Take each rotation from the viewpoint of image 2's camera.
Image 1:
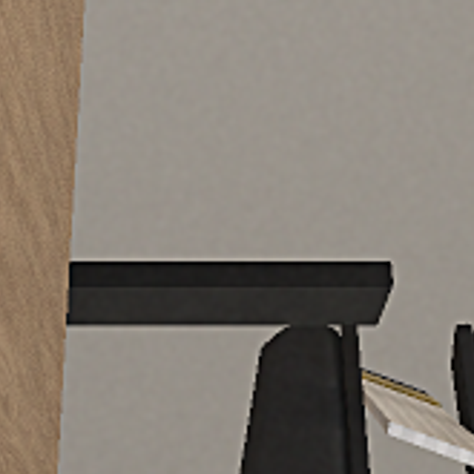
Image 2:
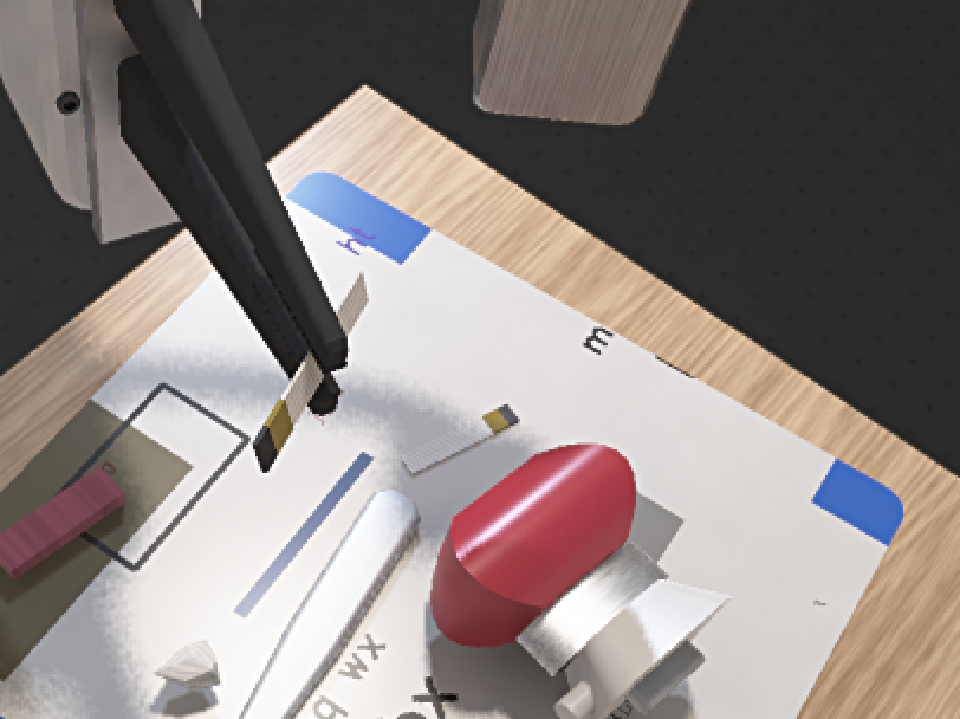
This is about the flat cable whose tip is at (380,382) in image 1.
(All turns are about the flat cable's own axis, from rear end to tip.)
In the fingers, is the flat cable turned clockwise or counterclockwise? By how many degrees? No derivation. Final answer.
Counterclockwise, 18.6 degrees

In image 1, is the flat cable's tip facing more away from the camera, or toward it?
Away

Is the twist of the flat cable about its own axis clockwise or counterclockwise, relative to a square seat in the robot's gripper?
Counterclockwise
